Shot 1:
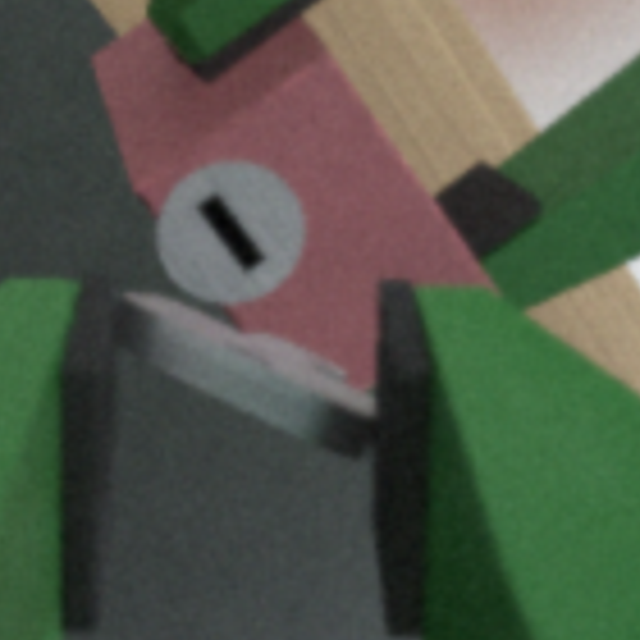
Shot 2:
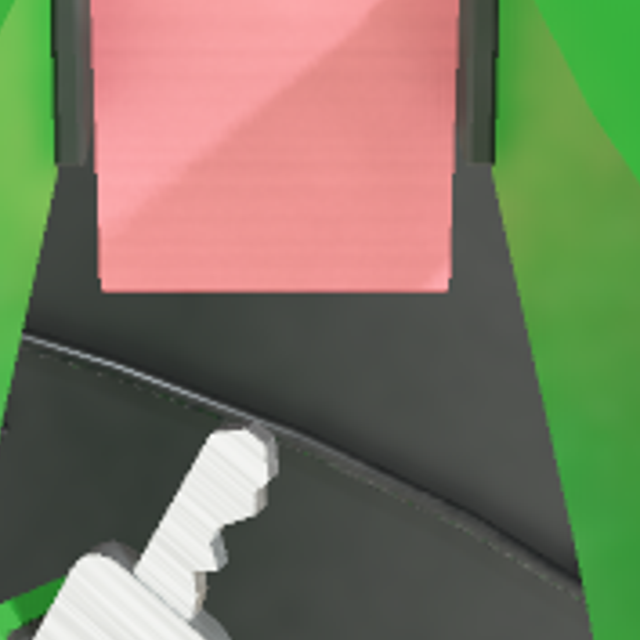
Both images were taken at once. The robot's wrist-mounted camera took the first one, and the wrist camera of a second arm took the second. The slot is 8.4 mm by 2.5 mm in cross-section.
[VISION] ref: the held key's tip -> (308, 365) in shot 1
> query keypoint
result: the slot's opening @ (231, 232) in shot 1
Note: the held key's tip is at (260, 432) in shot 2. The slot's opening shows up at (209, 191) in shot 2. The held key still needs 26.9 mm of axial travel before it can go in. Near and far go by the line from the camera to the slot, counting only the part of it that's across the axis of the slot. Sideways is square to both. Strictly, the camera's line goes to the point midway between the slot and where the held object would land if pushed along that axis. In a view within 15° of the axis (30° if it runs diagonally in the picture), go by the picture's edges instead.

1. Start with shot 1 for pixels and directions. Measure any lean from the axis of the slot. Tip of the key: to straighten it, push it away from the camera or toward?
Toward
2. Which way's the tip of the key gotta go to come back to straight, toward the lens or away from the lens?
Toward
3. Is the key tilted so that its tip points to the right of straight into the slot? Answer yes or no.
yes
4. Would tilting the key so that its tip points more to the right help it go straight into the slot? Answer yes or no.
no
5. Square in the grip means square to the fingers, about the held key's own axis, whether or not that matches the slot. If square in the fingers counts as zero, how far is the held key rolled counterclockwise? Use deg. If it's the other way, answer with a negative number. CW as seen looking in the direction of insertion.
-25
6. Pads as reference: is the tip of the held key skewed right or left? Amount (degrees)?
9° right
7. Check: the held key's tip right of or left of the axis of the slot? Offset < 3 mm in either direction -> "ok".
ok
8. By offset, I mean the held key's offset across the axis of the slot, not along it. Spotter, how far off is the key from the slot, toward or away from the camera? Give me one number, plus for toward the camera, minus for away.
-5 mm
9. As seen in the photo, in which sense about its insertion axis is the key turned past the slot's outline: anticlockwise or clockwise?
anticlockwise
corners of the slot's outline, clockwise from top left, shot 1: (195, 206), (216, 191), (266, 259), (245, 274)
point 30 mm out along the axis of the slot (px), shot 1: (277, 339)
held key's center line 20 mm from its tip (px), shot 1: (276, 370)
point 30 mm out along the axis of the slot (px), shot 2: (212, 454)
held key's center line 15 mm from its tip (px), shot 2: (198, 540)
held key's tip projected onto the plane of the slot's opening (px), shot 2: (259, 194)
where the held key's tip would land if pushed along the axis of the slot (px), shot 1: (264, 267)
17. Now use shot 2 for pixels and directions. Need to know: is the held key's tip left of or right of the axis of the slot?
right
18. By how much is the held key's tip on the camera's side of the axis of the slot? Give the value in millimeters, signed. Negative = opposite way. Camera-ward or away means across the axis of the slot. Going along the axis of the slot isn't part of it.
1
